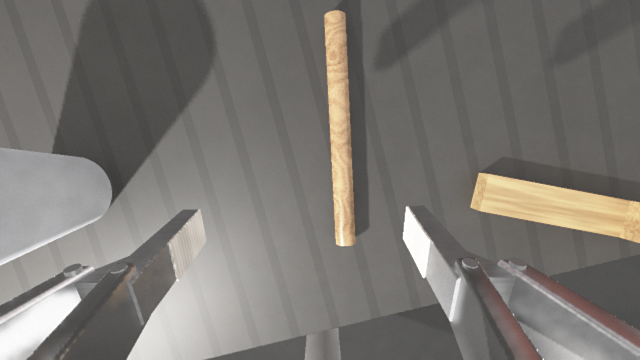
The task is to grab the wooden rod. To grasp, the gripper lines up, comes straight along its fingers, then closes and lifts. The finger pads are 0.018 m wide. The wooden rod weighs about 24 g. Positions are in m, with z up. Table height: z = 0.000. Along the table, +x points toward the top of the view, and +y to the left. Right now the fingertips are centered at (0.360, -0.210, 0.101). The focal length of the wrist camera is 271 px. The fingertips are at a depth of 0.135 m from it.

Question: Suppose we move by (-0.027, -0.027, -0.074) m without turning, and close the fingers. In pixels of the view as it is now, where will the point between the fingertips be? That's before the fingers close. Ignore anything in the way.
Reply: (345, 233)

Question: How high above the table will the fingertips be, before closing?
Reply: 0.026 m

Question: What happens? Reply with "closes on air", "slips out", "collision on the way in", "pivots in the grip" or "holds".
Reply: closes on air

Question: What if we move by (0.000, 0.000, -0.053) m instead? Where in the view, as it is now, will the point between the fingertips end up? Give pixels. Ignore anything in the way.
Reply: (309, 203)

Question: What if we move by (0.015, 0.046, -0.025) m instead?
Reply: (228, 186)
